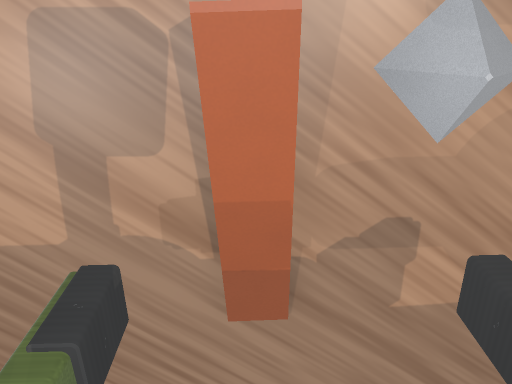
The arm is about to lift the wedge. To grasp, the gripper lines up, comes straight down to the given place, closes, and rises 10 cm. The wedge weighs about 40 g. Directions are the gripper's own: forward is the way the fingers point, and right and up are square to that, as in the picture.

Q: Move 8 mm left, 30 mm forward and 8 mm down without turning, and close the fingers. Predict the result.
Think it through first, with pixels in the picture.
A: Open fingertips: (129, 258) and (389, 251)
Their height above the table: 5 mm
Way in: clear.
The fingers overlap it by 10 mm from their tips.
Width at the pads: 21 mm
Once gripped, the pads press on it head-on.
Weight: about 40 g
Center of mass: (251, 151), 38 mm horizontally from the middle of where it's gripped
The pads can hold that.
Answer: It's held firmly, and lifts cleanly.
